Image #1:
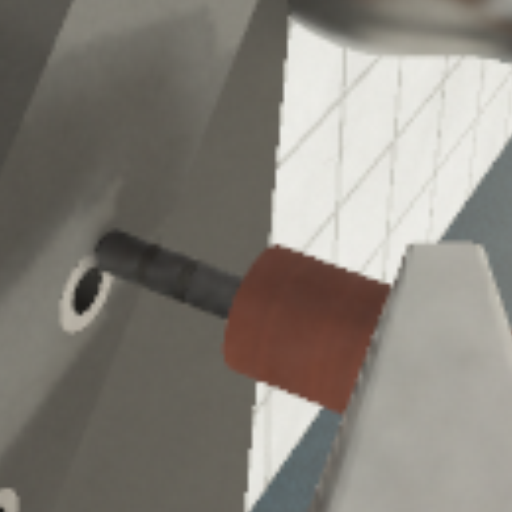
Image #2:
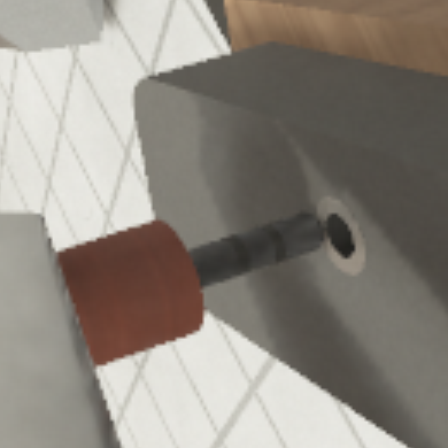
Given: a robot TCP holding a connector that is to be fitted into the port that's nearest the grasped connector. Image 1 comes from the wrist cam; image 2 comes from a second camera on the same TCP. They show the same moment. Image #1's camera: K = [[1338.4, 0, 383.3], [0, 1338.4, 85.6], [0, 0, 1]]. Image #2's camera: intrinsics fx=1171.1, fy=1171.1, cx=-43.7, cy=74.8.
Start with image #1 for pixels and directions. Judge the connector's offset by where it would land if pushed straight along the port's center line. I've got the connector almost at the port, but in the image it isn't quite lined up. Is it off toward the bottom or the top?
top

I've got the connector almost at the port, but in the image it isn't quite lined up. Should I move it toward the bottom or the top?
bottom
